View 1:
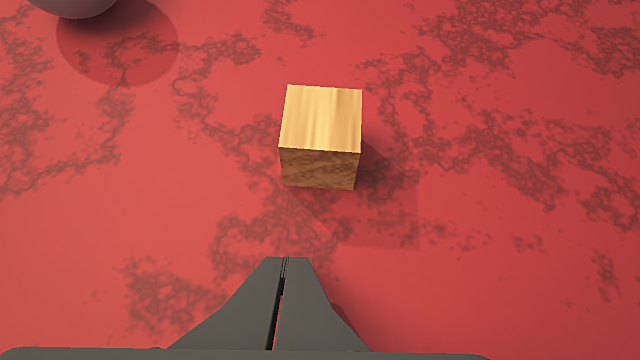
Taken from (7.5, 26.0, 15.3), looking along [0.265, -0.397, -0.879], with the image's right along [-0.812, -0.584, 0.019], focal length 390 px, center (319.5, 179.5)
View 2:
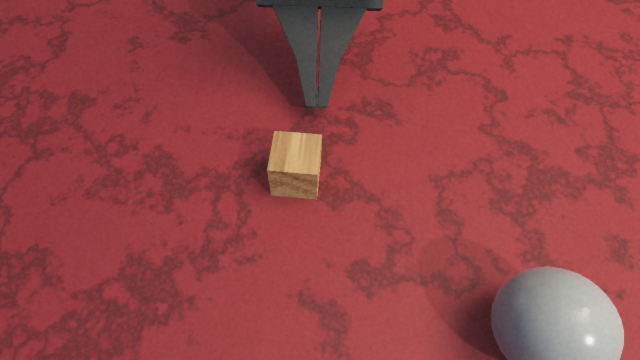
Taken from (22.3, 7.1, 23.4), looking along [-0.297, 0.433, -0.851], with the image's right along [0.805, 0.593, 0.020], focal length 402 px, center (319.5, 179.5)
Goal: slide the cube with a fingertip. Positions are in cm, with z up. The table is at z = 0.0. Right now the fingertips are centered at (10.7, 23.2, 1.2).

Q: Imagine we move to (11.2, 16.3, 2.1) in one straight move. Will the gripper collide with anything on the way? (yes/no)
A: yes
